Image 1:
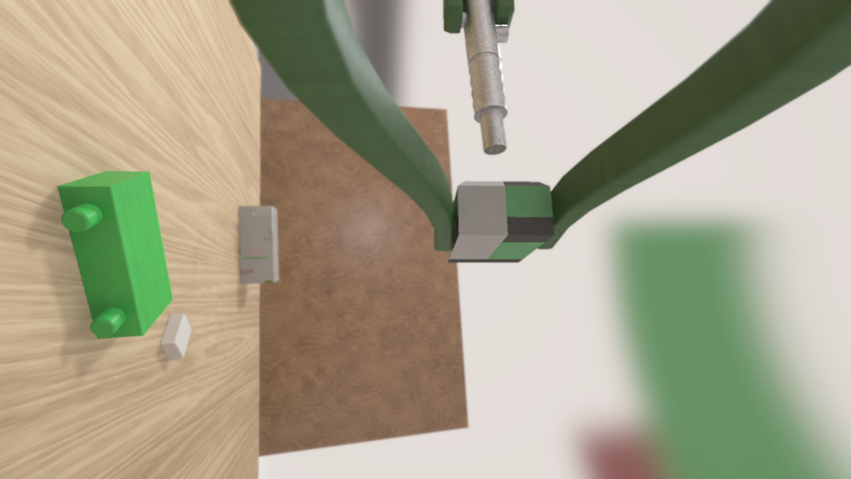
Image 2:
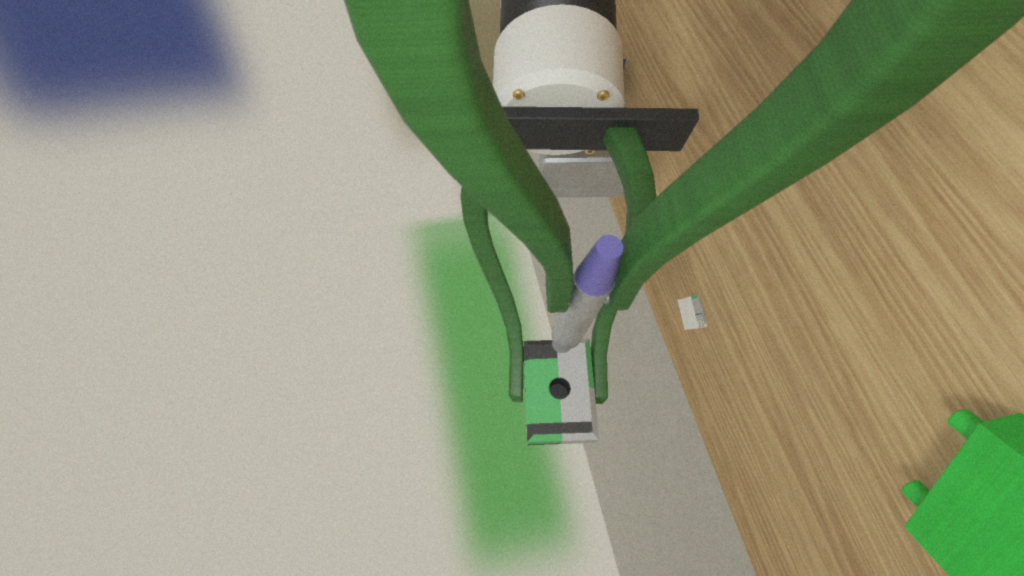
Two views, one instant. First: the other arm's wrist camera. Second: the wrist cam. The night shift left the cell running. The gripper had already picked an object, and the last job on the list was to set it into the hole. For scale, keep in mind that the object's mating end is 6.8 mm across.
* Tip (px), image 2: (561, 344)
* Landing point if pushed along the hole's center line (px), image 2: (559, 352)
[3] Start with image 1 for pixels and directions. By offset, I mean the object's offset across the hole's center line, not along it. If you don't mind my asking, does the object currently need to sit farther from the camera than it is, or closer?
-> farther
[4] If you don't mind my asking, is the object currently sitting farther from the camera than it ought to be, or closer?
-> closer
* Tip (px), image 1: (495, 150)
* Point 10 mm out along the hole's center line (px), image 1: (490, 172)
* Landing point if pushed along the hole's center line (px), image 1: (497, 185)
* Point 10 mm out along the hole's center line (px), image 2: (561, 382)
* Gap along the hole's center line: 11.1 mm
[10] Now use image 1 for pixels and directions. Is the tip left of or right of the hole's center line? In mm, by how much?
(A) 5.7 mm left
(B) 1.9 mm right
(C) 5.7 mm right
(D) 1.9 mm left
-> B
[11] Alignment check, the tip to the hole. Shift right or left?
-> Left
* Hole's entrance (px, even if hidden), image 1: (491, 202)
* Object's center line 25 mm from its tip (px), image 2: (573, 320)
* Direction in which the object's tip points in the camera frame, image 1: [0.08, 0.97, -0.23]
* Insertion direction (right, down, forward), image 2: [0.02, 0.37, 0.93]
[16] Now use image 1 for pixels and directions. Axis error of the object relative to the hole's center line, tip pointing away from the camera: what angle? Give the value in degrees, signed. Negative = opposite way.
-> +1.1
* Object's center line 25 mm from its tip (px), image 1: (485, 75)
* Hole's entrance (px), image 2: (559, 388)
